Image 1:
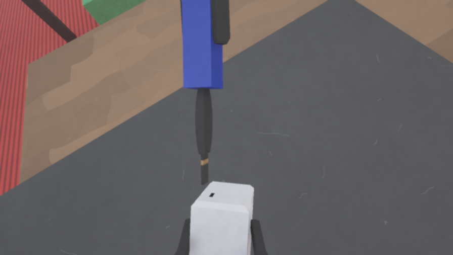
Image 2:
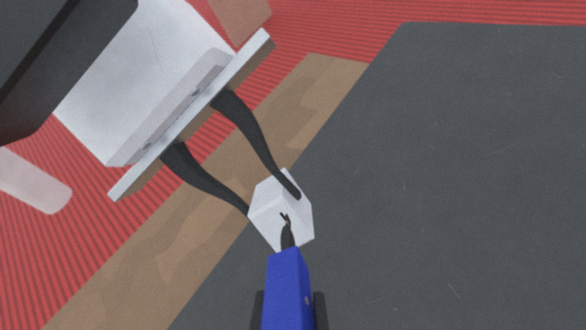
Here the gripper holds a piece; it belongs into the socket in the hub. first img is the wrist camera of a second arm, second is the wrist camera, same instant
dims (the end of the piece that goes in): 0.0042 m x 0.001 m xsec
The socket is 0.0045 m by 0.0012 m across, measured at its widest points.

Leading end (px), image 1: (204, 183)
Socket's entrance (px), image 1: (211, 194)
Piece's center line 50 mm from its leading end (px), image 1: (203, 49)
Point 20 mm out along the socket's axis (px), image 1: (214, 142)
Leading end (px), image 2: (288, 217)
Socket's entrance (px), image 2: (283, 216)
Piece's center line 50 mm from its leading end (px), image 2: (288, 290)
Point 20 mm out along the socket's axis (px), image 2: (281, 240)
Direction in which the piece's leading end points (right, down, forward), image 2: [-0.01, -0.28, 0.96]
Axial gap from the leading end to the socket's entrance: 4.2 mm
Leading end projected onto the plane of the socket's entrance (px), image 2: (288, 213)
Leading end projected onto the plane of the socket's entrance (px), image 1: (204, 194)
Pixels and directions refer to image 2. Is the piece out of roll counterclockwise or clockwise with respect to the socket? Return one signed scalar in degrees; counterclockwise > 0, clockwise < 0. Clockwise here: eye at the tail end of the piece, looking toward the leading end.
-12
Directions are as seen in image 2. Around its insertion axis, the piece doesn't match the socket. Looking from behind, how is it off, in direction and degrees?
Clockwise by 12°
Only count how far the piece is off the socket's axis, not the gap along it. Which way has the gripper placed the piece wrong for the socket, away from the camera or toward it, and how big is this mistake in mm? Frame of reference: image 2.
Toward the camera, 1.8 mm.
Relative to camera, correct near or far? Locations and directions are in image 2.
Far
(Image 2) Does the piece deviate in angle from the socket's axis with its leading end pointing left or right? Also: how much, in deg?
Left, 1 degree
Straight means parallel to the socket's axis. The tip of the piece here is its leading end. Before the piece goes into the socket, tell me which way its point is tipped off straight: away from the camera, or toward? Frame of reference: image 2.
Away
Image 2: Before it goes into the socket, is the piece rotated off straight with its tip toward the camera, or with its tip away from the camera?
It's rotated with its tip away from the camera.
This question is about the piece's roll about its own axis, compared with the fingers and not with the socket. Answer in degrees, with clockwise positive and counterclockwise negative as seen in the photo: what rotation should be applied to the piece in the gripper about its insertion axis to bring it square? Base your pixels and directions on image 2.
+24°
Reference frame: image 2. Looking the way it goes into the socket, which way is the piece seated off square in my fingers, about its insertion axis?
Counterclockwise
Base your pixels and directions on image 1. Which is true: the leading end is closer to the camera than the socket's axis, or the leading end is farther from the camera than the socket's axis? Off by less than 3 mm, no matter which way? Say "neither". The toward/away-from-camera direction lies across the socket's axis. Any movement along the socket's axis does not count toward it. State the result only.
neither
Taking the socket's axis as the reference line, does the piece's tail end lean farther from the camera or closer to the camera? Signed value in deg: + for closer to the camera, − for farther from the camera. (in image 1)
1
